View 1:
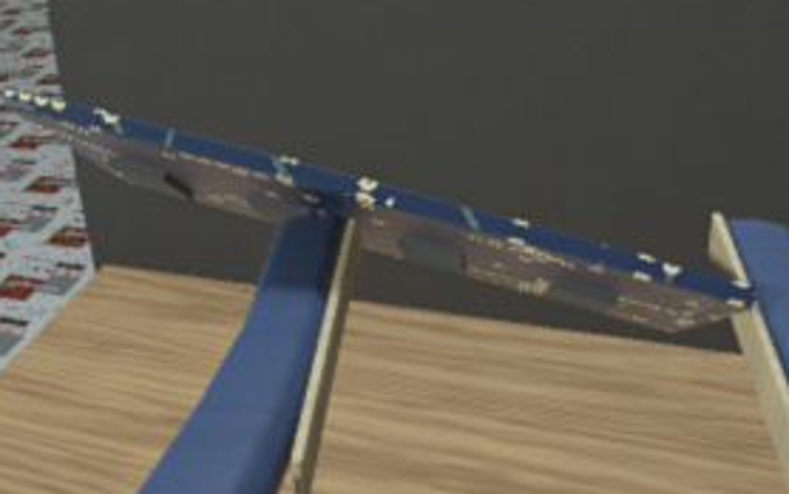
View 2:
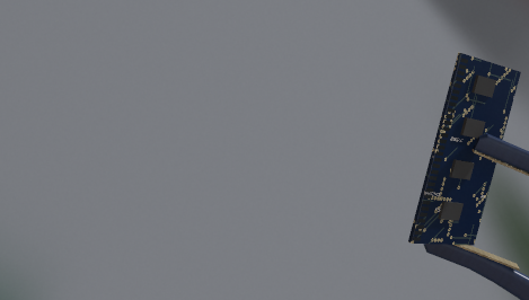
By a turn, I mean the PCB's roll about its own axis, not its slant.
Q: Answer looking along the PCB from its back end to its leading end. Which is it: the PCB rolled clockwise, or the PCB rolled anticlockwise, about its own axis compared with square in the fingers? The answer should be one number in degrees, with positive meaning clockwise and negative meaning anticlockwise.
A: +15
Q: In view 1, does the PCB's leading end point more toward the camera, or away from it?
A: Away
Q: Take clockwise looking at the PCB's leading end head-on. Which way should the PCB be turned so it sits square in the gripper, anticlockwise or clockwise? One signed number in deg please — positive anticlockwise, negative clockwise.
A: -15
